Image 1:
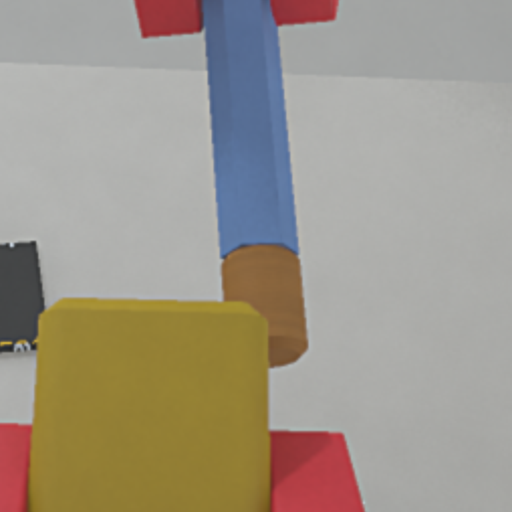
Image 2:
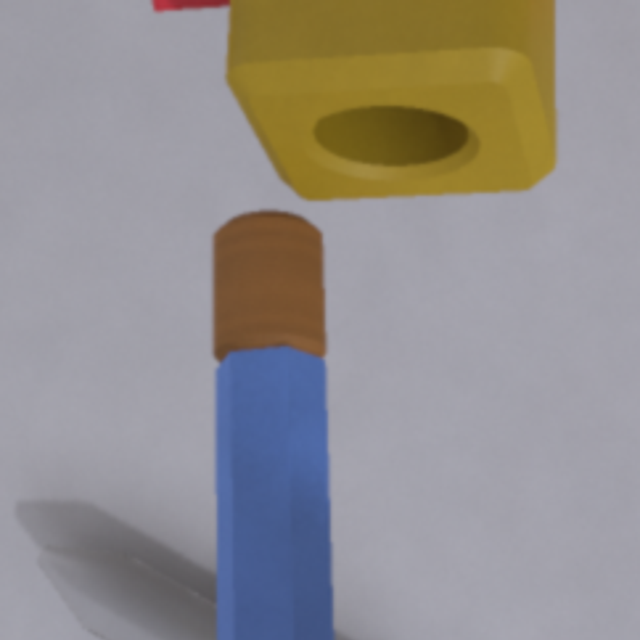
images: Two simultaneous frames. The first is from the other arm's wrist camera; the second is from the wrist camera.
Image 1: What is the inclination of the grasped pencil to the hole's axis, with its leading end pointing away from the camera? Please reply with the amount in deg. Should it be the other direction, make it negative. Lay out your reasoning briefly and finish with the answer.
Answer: Leading end at (268, 358)
30 mm back along its center line: (248, 118)
If it were straight, that would be at (265, 118)
The difference has a component of 0.0 px closer to the camera
At about 3.69 px/mm, that's 0.0 / 3.69 = 0.0 mm
Its tail end leans asin(0.0 / 30) = 0° that way
Answer: 0

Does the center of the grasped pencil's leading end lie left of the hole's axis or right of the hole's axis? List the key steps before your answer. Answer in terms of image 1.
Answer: Leading end at (268, 358), hole at (157, 331)
Gap along the axis ≈ 1.4 mm
Pushed straight in, it lands at (268, 370)
Its miss has a component of 111.4 px right
Scale that way ≈ 9.21 px/mm
Offset = 111.4 / 9.21 = 12.1 mm
Answer: Right

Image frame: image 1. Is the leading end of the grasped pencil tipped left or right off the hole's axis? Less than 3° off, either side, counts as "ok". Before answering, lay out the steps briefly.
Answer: Leading end at (268, 358)
30 mm back along its center line: (248, 118)
If it were straight, that would be at (265, 118)
The difference has a component of 16.5 px left
At about 8.22 px/mm, that's 16.5 / 8.22 = 2.0 mm
Its tail end leans asin(2.0 / 30) = 4° that way, so its leading end points right
Answer: Right

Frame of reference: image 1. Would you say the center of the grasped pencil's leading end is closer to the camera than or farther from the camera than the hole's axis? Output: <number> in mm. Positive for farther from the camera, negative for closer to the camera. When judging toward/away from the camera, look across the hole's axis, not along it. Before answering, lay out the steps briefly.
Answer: Image 1: leading end at (268, 358), hole at (157, 331)
Image 2: leading end at (267, 227), hole at (390, 144)
Let g be the gap along the axis, d the offset away from image 1's camera, and s the offset to the right in image 1
s ≈ 12.1 mm
In image 1 it looks -2.6 mm out along the axis: 0.95 g - 0.32 d + 0.01 s = -2.6
In image 2 it looks 7.2 mm out along the axis: 0.91 g + 0.41 d + 0.06 s = 7.2
Solving: g = 1.4 mm, d = 12.7 mm
Answer: 12.7
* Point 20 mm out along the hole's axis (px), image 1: (160, 158)
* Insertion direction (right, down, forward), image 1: [-0.02, 0.87, -0.49]
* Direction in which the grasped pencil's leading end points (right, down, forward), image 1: [0.04, 0.87, -0.49]
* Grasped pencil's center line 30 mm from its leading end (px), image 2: (274, 579)
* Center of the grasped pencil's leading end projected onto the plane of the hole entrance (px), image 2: (268, 212)
